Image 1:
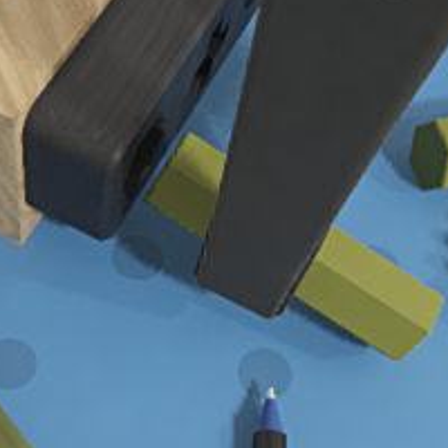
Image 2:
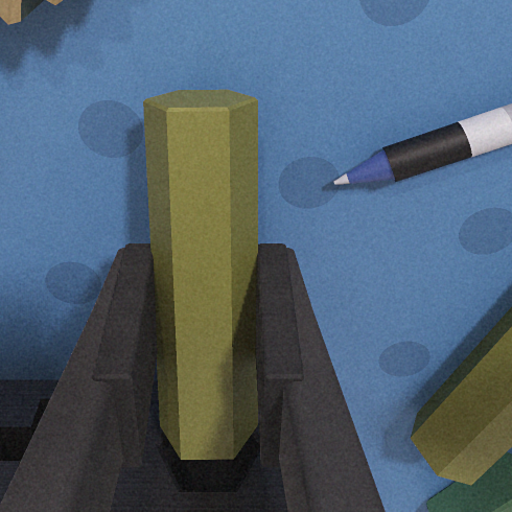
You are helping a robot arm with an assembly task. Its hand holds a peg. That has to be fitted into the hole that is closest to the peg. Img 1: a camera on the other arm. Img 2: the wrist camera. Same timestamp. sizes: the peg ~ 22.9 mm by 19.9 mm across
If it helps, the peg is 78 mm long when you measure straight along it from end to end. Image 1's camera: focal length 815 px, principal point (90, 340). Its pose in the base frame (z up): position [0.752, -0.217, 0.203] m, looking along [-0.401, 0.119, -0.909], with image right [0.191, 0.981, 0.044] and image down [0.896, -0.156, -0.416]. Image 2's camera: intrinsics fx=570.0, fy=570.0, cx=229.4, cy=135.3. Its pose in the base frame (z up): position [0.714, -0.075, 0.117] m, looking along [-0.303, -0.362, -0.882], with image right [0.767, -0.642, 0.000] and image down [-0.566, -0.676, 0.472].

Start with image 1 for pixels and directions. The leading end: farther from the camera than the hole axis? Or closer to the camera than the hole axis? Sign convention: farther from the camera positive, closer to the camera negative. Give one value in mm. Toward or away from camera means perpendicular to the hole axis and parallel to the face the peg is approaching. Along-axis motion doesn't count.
0.0

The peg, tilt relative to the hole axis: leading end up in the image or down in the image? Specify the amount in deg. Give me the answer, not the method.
up, 7°

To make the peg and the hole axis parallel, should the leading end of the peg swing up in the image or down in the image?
down

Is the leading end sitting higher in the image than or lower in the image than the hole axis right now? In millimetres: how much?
0.0 mm

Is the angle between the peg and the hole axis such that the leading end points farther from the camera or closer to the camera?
closer

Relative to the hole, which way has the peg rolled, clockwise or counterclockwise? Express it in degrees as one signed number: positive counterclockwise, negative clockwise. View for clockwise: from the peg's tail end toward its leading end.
0
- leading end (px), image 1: (164, 166)
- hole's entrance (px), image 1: (144, 157)
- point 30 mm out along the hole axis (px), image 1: (249, 207)
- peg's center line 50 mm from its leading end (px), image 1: (325, 270)
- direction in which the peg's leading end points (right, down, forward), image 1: [-0.85, -0.53, -0.06]
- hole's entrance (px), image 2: (209, 443)
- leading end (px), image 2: (208, 427)
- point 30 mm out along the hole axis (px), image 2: (207, 355)
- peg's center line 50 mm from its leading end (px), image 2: (203, 229)
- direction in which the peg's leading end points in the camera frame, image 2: [0.01, 0.97, 0.25]
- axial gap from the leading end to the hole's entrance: 5.8 mm
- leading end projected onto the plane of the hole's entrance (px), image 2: (209, 443)
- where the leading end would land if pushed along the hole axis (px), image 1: (144, 157)
